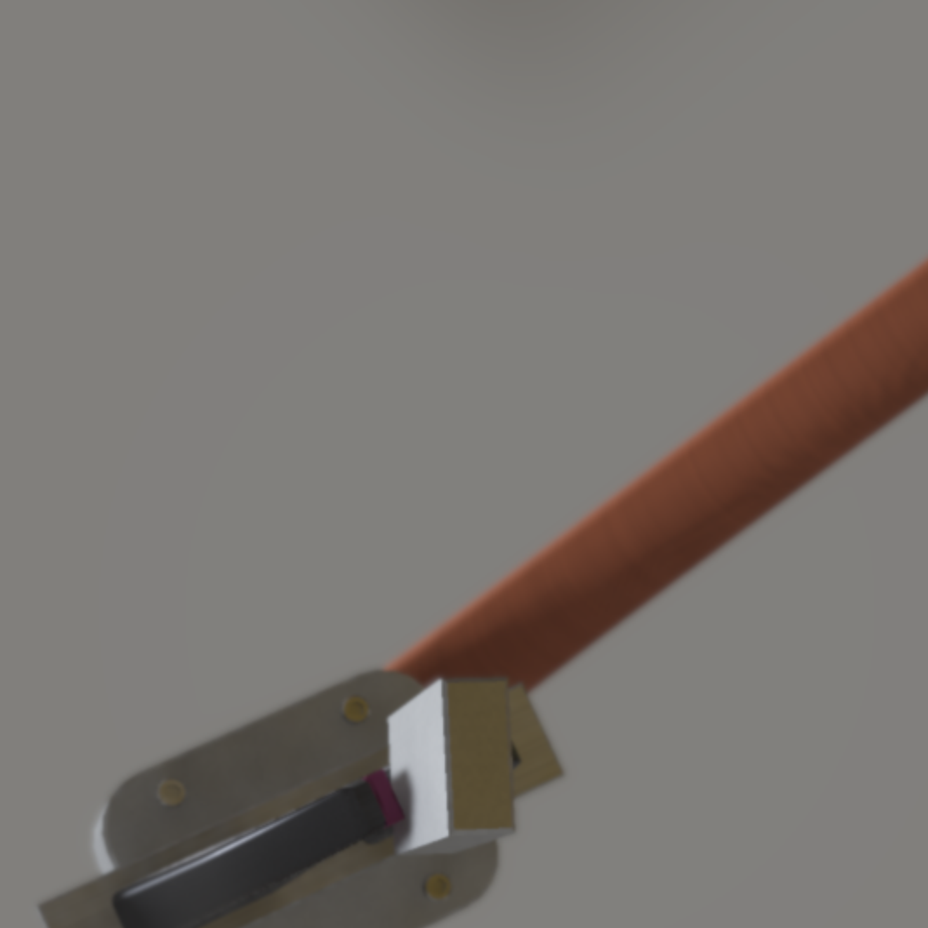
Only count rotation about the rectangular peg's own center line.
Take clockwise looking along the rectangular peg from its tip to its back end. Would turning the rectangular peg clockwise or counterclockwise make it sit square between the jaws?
counterclockwise
